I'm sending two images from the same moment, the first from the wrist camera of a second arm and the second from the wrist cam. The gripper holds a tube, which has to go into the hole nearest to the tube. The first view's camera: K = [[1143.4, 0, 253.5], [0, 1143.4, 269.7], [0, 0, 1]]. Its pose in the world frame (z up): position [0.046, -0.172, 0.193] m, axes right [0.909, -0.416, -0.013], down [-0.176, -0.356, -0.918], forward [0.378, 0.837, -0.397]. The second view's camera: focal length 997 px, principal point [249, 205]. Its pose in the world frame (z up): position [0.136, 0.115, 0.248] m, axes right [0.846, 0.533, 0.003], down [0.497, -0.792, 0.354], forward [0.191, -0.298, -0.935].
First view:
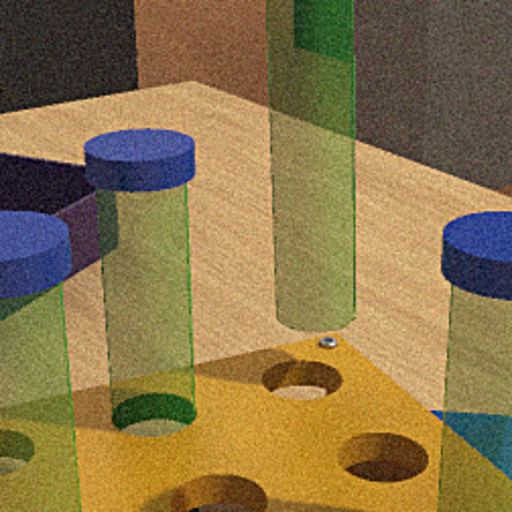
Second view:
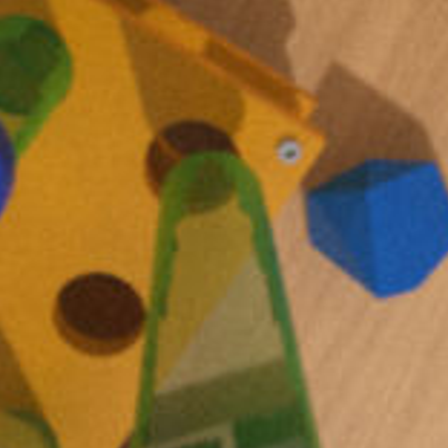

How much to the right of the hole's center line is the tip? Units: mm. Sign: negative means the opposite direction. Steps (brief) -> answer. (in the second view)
Tip at [212, 200], hole at [192, 168]
Gap along the axis ≈ 15.4 mm
Pushed straight in, it lands at [214, 174]
Its miss has a component of 22.3 px right
Scale that way ≈ 4.87 px/mm
Offset = 22.3 / 4.87 = 4.6 mm
Final answer: 4.6
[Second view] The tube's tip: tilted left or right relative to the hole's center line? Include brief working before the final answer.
Tip at [212, 200]
50 mm back along its center line: [217, 302]
If it were straight, that would be at [201, 322]
The difference has a component of 13.9 px right
At about 6.95 px/mm, that's 13.9 / 6.95 = 2.0 mm
Its rear end leans asin(2.0 / 50) = 2° that way, so its tip points left
Final answer: left
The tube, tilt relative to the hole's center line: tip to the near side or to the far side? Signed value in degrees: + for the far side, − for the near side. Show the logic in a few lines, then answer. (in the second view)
Tip at [212, 200]
50 mm back along its center line: [217, 302]
If it were straight, that would be at [201, 322]
The difference has a component of 21.1 px to the near side
At about 6.27 px/mm, that's 21.1 / 6.27 = 3.4 mm
Its rear end leans asin(3.4 / 50) = 4° that way, so its tip points to the far side
Final answer: 4
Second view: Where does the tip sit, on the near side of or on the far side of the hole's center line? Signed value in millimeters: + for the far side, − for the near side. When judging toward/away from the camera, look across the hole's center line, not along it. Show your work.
The second view: tip at [212, 200], hole at [192, 168]
The first view: tip at [316, 318], hole at [302, 379]
Let g be the gap along the axis, d the offset away from the second view's camera, and s the offset to the right in the second view
s ≈ 4.6 mm
In the second view it looks 5.5 mm out along the axis: 0.32 g + 0.95 d - 0.03 s = 5.5
In the first view it looks 15.0 mm out along the axis: 0.88 g - 0.3 d + 0.38 s = 15.0
Solving: g = 15.3 mm, d = 0.8 mm
Final answer: 0.8
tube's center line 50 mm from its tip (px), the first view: [311, 120]
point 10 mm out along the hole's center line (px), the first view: [302, 343]
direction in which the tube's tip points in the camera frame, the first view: [0.04, 0.94, 0.33]
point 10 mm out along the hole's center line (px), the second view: [190, 184]
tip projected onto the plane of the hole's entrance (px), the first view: [315, 373]
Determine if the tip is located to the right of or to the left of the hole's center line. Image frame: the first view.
right
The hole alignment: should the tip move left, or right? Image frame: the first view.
left
